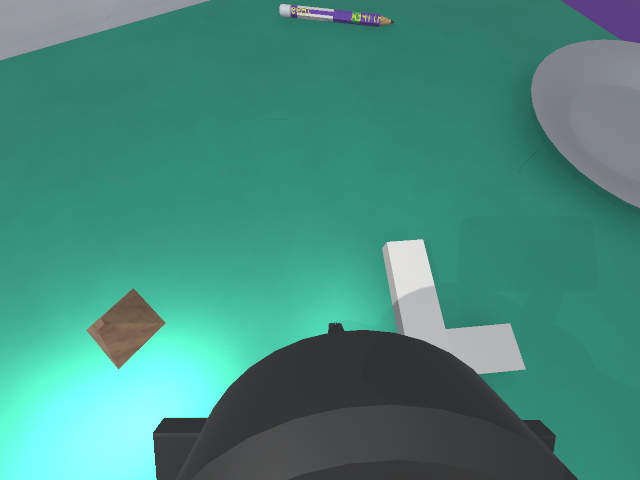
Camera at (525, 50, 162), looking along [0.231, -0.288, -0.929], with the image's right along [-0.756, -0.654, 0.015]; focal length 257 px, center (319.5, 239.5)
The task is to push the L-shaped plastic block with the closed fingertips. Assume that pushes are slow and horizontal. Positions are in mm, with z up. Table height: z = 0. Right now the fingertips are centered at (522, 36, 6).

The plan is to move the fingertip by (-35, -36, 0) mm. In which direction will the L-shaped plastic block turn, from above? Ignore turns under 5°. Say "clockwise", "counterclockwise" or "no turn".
no turn

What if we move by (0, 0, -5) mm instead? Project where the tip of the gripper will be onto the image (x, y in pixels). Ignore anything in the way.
(334, 326)
